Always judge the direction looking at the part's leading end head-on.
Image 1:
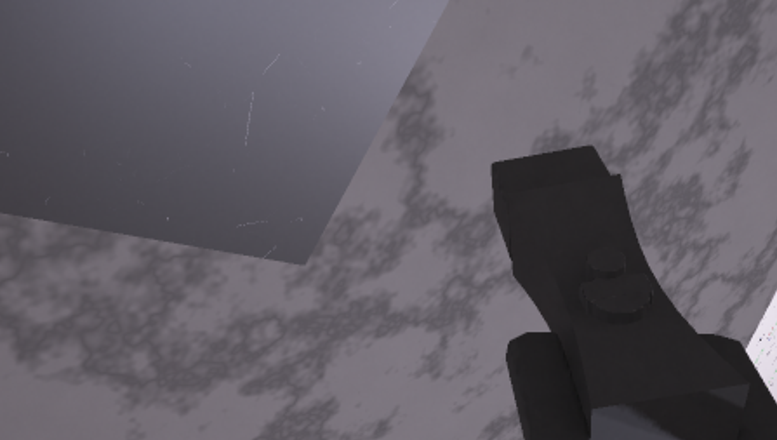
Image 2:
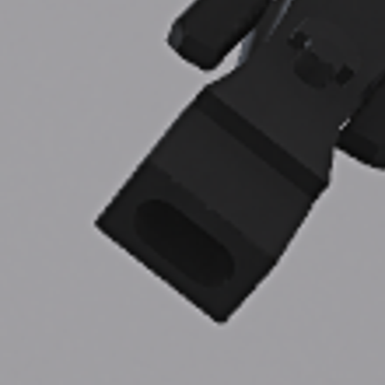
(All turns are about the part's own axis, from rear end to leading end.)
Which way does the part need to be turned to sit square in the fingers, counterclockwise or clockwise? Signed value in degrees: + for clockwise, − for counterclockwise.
-11
